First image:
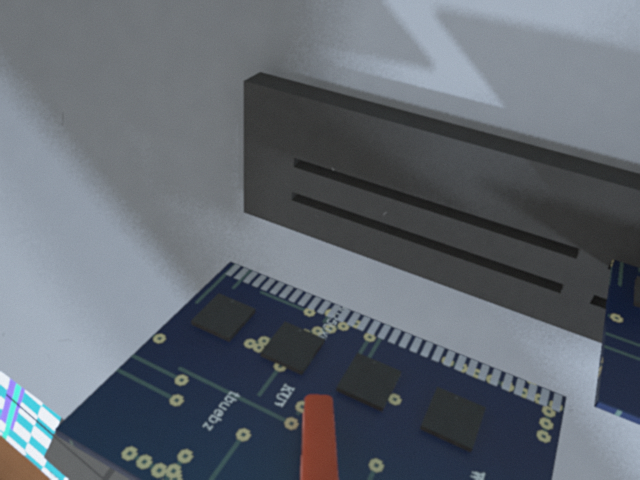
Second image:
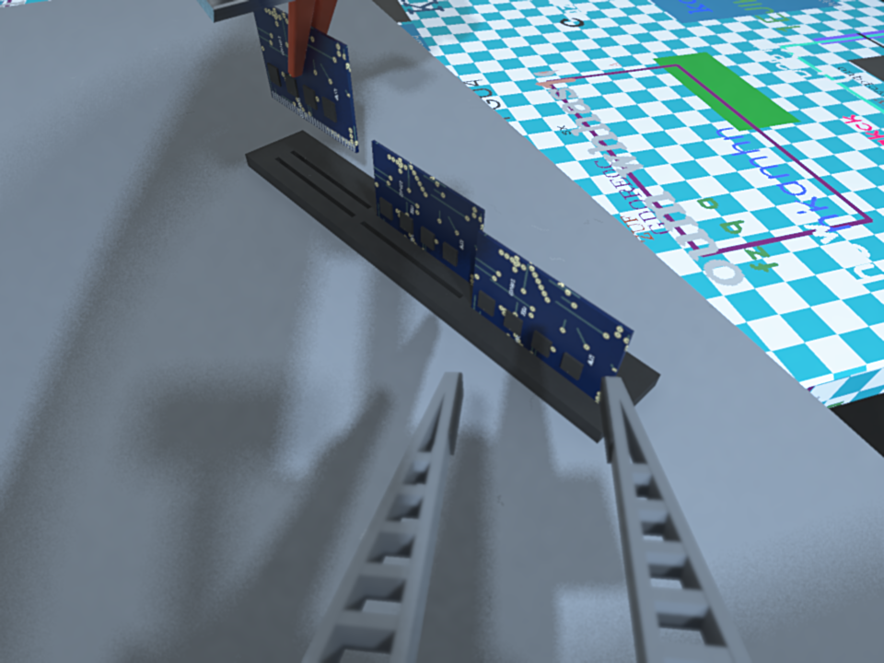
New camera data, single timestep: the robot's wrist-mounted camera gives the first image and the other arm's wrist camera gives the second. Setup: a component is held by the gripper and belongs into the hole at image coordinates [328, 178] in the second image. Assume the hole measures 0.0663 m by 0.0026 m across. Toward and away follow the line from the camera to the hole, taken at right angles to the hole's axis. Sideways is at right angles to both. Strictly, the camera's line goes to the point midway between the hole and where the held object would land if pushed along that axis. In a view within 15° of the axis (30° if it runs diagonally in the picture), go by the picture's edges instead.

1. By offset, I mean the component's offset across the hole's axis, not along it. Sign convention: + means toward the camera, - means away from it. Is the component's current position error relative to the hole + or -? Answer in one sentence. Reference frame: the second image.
The error is +.
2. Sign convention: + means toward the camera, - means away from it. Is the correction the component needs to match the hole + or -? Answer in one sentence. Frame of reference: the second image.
The correction is -.
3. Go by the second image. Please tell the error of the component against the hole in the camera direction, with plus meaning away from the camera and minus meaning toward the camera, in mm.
-7 mm
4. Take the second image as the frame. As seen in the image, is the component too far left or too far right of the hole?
Too far left
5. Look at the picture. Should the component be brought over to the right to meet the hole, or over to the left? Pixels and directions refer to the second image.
right
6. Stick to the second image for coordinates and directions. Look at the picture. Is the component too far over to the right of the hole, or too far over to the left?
left
